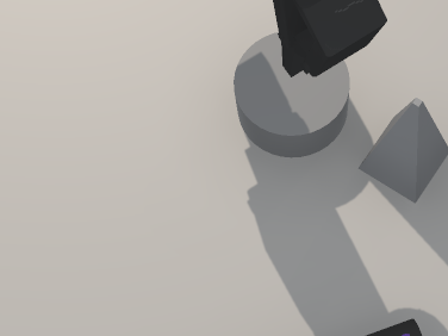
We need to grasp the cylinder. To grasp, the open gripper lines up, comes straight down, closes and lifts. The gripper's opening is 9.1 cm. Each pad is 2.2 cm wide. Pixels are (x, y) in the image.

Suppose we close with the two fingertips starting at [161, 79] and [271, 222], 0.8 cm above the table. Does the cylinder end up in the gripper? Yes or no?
No
